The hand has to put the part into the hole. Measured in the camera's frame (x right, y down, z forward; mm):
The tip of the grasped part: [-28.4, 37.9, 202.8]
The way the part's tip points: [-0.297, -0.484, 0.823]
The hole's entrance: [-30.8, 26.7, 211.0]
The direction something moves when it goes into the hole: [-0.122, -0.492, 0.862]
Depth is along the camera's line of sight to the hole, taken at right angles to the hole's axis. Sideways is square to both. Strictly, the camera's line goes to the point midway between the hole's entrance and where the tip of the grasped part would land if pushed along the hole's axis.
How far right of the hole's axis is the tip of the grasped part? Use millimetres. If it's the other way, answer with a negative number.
1.2
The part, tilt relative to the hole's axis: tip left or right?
left
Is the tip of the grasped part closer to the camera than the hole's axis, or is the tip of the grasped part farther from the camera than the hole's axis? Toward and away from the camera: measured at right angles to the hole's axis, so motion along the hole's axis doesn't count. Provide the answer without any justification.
farther
